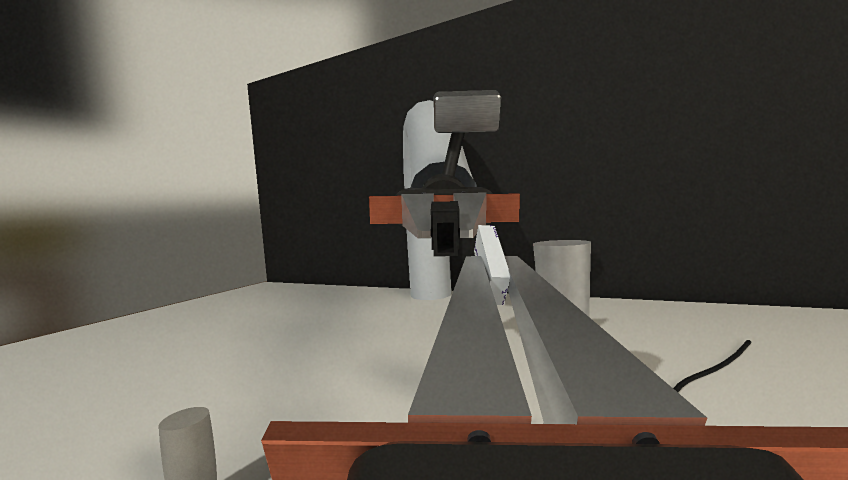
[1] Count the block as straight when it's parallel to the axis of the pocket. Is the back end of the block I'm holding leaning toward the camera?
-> No.
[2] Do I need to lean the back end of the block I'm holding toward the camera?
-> Yes.
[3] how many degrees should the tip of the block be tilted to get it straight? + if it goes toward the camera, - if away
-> -14°
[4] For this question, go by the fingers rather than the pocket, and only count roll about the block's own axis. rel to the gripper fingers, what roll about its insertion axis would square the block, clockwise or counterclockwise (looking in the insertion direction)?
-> counterclockwise
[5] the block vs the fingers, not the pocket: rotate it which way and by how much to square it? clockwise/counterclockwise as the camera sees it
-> counterclockwise, 6°
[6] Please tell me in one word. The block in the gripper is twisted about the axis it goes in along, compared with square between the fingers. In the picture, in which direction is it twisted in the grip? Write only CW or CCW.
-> CW
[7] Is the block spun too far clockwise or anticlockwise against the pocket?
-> clockwise
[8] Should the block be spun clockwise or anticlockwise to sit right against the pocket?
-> anticlockwise
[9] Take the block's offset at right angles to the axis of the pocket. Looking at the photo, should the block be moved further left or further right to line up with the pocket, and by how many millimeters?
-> Further left, 20.5 mm
